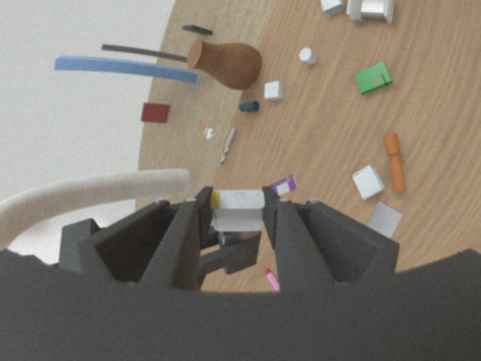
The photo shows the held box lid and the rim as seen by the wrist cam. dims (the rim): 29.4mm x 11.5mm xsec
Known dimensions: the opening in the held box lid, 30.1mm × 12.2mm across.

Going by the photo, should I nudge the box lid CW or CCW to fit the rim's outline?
Nudge it 23° CCW.
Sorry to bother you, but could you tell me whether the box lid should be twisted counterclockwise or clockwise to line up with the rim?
Counterclockwise
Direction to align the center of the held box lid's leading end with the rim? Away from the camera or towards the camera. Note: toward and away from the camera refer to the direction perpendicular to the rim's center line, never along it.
Away
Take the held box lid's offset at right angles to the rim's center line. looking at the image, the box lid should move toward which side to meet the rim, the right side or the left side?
the right side
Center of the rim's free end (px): (239, 226)
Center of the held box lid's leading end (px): (237, 222)
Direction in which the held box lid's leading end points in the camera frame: [0.00, 0.69, 0.72]
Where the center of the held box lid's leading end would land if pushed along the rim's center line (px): (237, 227)
